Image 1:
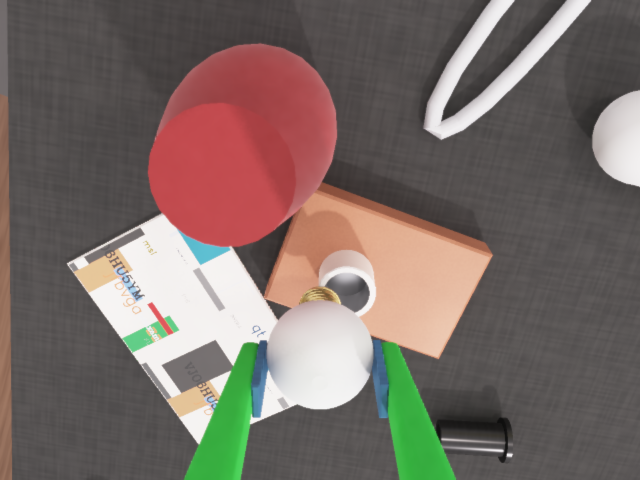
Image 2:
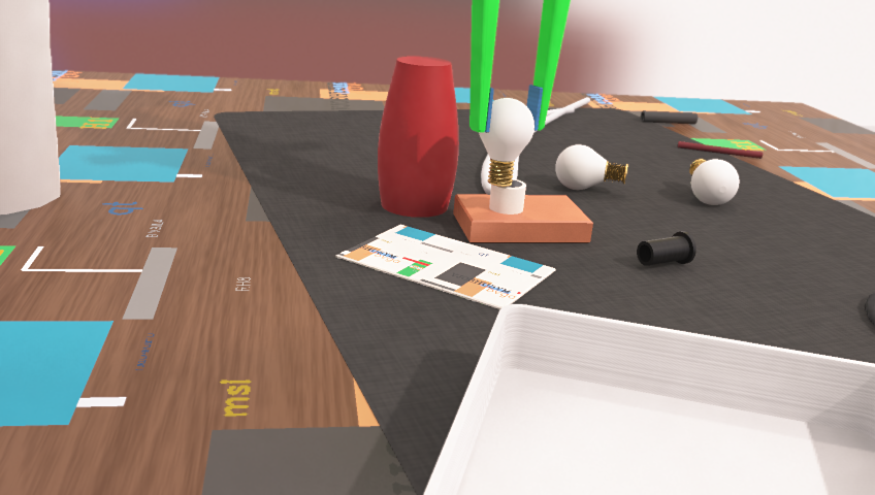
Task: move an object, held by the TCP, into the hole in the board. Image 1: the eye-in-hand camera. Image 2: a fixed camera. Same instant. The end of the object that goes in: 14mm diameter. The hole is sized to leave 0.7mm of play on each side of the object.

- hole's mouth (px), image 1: (346, 293)
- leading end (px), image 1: (319, 304)
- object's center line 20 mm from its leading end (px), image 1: (319, 333)
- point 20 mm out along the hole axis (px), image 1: (347, 323)
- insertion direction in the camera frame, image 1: [0.03, -0.36, 0.93]
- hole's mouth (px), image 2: (508, 183)
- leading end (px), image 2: (499, 183)
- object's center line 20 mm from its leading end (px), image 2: (503, 147)
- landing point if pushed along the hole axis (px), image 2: (499, 186)
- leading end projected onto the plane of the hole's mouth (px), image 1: (320, 302)
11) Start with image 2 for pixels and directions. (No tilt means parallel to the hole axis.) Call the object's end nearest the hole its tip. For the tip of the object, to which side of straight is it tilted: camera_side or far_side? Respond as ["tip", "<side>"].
["tip", "camera_side"]
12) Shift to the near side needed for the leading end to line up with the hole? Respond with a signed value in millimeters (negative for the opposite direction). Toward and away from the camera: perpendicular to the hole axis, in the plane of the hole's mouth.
-8
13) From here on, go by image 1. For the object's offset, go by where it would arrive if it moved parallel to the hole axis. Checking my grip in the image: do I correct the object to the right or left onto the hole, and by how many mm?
Right, 9 mm
